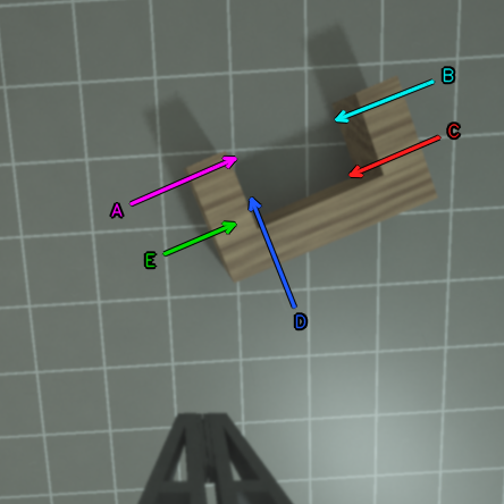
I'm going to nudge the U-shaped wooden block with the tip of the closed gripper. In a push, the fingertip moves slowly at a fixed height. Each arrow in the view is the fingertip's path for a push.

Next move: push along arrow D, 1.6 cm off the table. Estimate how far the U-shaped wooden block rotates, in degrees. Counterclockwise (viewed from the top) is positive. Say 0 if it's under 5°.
-29
